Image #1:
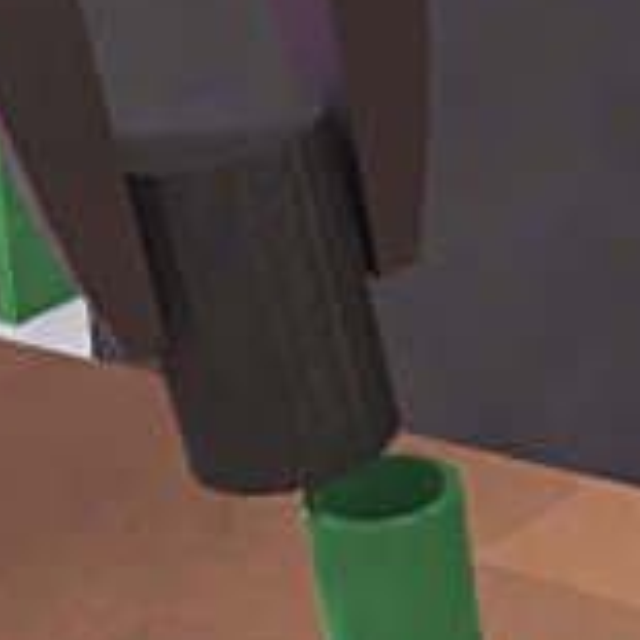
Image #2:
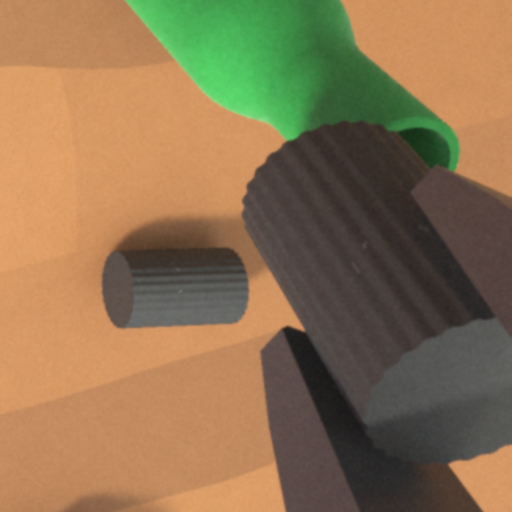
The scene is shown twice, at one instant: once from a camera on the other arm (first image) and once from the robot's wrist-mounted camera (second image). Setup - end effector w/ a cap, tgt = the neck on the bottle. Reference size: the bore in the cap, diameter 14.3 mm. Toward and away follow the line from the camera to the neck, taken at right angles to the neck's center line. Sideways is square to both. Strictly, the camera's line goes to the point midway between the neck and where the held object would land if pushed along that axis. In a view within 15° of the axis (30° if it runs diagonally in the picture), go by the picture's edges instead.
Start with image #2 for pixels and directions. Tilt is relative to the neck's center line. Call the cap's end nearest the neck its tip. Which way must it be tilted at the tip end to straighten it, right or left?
left
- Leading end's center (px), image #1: [295, 443]
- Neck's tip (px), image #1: [381, 488]
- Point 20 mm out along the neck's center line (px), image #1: [349, 272]
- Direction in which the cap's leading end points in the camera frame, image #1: [0.22, 0.85, 0.48]
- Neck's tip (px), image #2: [401, 171]
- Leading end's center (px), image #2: [327, 192]
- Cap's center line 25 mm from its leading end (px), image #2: [446, 358]
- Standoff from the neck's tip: 2.2 mm
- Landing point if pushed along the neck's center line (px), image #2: [317, 181]
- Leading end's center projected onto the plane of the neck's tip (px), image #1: [298, 465]
